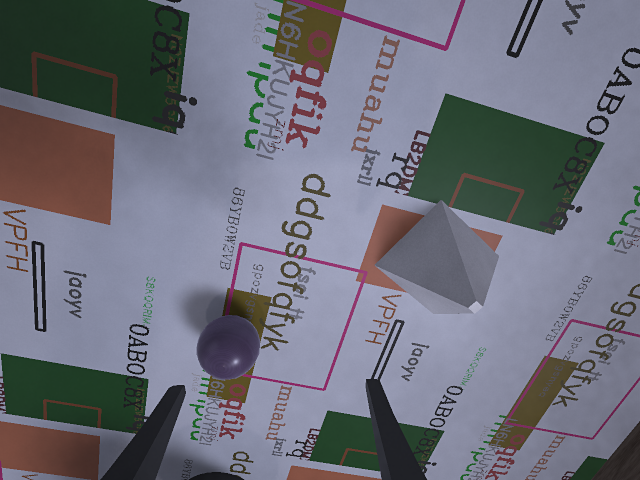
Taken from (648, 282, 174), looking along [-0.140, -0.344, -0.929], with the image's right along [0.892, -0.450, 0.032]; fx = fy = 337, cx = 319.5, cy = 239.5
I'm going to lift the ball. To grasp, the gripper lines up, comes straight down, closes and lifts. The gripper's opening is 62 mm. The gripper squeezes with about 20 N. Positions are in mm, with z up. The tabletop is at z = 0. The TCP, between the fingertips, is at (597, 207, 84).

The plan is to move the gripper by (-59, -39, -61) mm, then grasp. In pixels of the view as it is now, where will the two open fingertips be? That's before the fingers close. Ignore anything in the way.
(175, 388) and (283, 385)

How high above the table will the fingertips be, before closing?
22 mm

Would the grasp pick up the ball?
No.

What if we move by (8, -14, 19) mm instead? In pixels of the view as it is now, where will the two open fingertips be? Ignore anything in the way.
(211, 459) and (416, 451)

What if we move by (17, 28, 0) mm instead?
(177, 307) and (377, 302)

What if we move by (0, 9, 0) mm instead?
(169, 370) and (354, 364)

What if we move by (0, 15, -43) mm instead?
(199, 291) and (337, 287)

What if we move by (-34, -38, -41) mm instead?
(200, 399) and (322, 395)

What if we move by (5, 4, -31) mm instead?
(214, 320) and (361, 316)

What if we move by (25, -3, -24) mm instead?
(262, 324) and (416, 320)

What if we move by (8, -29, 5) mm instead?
(248, 446) and (422, 440)
